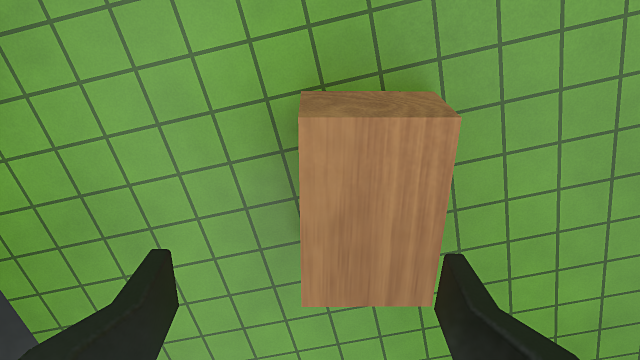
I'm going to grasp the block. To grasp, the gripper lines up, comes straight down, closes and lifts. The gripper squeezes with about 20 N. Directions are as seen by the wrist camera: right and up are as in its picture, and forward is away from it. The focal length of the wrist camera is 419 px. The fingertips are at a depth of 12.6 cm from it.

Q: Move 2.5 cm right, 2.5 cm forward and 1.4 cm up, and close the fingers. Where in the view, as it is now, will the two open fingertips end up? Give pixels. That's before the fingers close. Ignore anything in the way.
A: [268, 223] and [487, 227]

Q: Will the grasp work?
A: No

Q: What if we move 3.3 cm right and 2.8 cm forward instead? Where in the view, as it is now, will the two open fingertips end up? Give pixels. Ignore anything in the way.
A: [293, 260] and [506, 264]

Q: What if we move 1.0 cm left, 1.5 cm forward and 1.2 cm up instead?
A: [160, 232] and [396, 236]

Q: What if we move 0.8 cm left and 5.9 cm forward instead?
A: [203, 247] and [382, 250]

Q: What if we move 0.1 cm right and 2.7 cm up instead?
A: [176, 190] and [440, 195]

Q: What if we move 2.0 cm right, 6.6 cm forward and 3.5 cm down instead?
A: [269, 322] and [441, 324]

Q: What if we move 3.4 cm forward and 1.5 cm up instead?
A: [206, 218] and [413, 222]

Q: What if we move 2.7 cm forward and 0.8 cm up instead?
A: [200, 239] and [418, 243]
